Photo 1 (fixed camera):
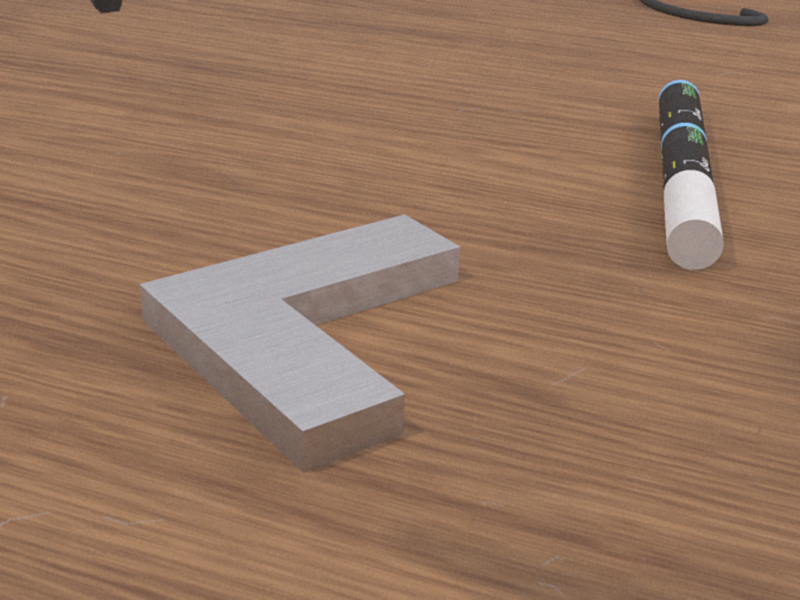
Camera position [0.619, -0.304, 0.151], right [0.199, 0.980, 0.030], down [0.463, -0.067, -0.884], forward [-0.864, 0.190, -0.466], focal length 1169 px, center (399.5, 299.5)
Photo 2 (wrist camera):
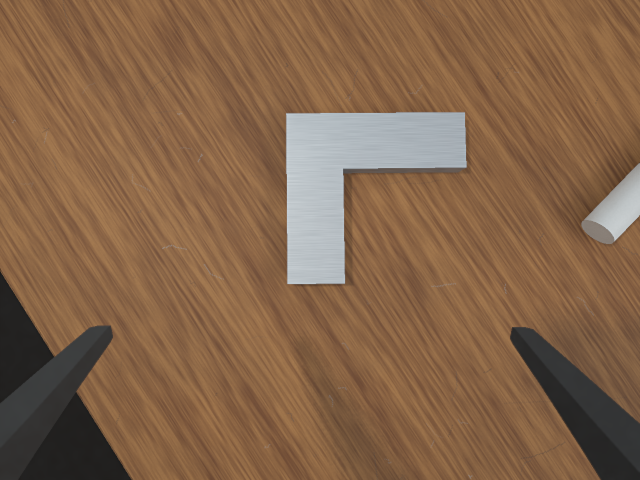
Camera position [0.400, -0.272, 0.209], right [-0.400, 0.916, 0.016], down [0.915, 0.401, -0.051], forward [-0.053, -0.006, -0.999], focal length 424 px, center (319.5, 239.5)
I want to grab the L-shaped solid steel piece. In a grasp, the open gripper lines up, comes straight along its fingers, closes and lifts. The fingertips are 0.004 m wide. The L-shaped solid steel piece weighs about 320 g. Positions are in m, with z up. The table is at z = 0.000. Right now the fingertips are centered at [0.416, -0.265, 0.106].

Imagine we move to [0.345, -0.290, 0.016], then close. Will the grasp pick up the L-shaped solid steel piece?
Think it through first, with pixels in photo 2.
Open fingertips: [219, 135] and [427, 137]
Their height above the table: 0.016 m
Way in: clear.
Between the pads: nothing. They close 0.005 m short of it.
Answer: No
